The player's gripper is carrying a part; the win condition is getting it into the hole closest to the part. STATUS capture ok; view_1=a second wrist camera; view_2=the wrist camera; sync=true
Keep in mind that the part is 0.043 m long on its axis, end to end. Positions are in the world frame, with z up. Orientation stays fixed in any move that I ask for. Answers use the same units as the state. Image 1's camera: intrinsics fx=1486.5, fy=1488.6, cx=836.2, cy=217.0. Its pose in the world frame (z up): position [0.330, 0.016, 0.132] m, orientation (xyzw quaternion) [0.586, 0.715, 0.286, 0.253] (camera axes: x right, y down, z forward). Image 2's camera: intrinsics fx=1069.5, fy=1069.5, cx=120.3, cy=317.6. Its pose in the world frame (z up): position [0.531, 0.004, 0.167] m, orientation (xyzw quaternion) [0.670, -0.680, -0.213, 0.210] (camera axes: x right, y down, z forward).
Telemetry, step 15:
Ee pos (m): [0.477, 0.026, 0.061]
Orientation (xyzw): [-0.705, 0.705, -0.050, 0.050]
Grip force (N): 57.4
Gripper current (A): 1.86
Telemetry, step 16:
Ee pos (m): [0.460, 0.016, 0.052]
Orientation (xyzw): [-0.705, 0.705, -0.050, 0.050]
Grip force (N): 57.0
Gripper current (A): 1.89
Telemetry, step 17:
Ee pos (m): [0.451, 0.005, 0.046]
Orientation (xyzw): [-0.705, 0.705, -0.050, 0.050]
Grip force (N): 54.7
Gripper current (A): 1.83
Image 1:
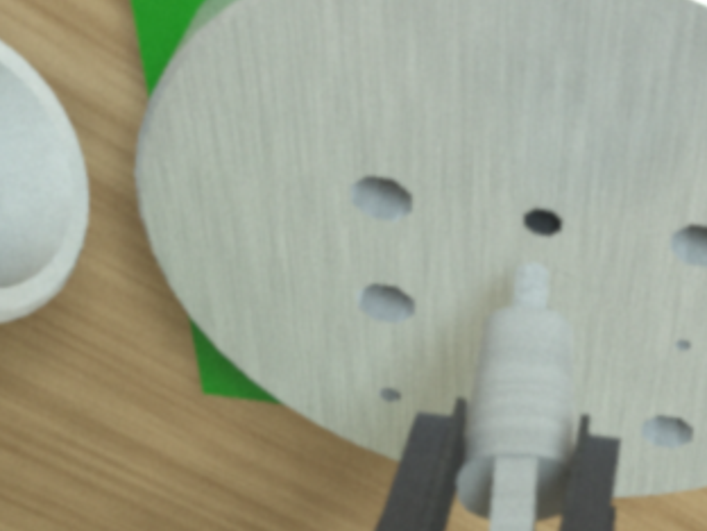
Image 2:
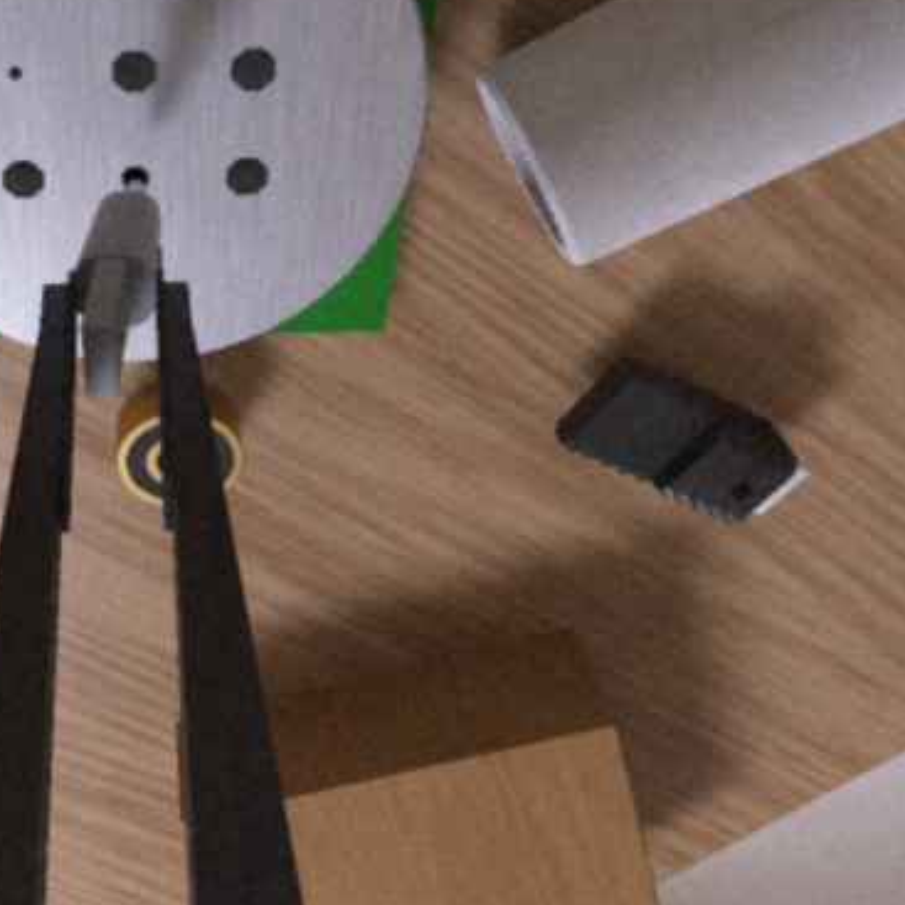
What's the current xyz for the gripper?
[0.451, 0.005, 0.046]
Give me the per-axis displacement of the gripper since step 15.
[-0.026, -0.021, -0.015]
